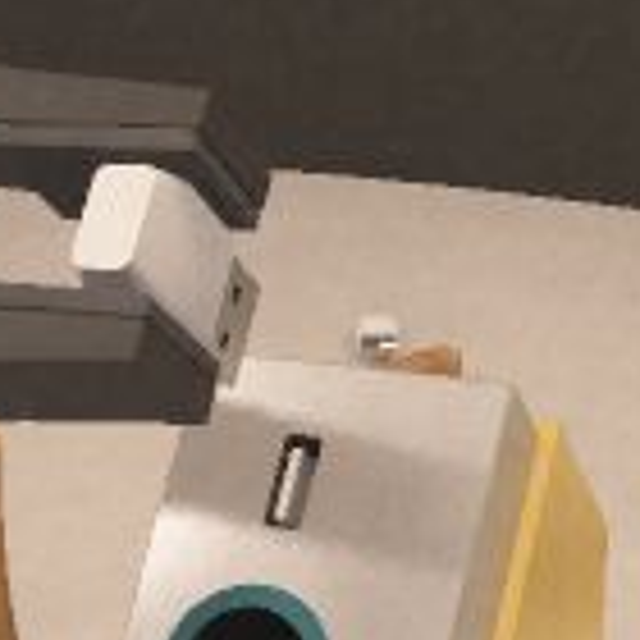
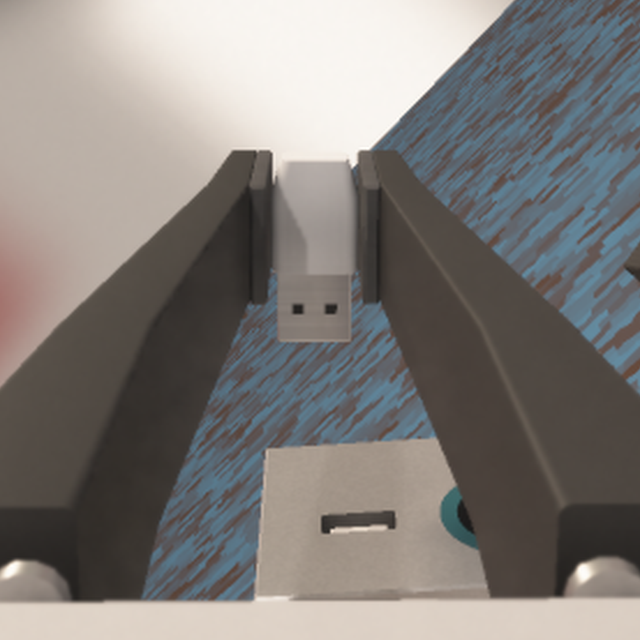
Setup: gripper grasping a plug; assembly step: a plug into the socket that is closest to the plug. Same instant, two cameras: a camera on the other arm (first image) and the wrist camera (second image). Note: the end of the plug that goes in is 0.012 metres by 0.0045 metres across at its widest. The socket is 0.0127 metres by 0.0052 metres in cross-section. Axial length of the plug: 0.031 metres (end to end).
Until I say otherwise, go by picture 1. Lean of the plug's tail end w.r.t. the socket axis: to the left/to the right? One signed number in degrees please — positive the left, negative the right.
-1
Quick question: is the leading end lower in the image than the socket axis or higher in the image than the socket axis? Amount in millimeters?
4.6 mm higher
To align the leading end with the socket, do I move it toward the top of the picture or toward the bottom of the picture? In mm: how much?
4.6 mm down
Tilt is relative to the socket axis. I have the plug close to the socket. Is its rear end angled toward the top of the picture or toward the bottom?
Bottom
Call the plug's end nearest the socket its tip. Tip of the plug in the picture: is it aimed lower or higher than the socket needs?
higher
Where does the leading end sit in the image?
[229, 335]
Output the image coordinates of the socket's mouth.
[292, 481]
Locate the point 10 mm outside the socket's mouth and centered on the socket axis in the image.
[265, 453]
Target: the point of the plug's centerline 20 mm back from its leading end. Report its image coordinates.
[158, 261]
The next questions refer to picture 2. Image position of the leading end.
[314, 336]
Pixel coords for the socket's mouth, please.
[358, 521]
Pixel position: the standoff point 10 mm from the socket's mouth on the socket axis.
[355, 468]
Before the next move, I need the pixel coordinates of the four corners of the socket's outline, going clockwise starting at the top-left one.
[320, 515], [394, 510], [397, 528], [321, 533]
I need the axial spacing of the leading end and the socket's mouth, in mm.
32.7
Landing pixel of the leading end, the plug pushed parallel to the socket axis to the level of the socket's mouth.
[326, 513]
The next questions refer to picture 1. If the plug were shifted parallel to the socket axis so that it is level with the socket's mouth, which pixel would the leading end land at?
[324, 444]
